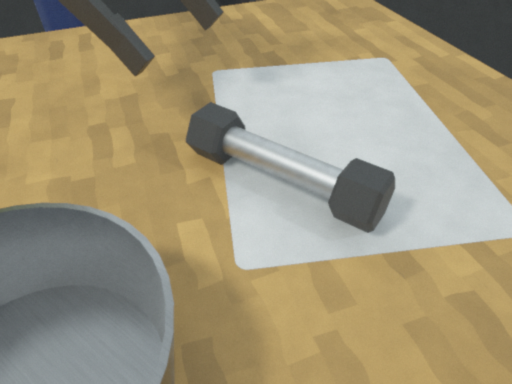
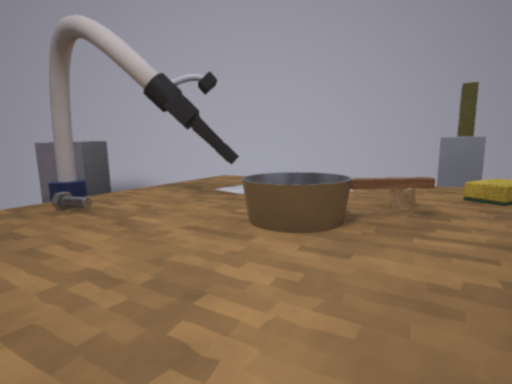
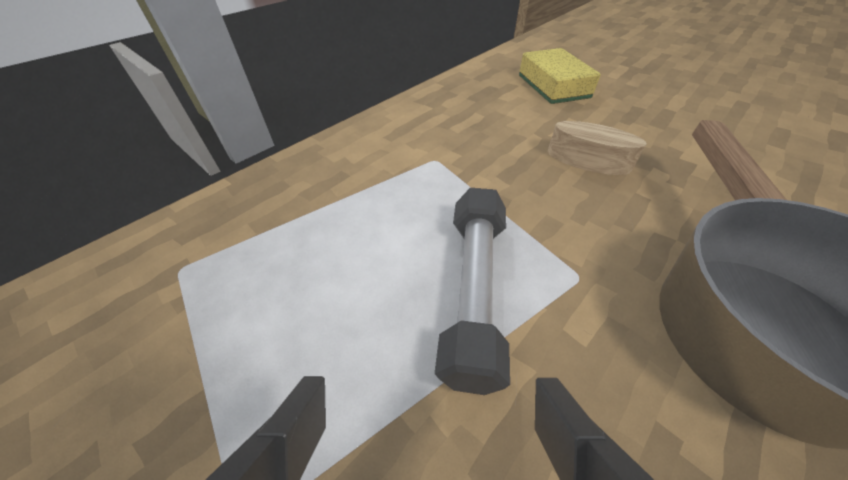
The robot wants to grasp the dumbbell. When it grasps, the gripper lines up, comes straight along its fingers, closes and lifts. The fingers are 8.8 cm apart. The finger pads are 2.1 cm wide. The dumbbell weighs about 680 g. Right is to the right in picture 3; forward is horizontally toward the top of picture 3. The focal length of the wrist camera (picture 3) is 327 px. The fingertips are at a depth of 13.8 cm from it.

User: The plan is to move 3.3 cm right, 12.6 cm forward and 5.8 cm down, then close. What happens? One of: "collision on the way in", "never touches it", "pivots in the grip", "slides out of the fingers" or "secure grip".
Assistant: secure grip
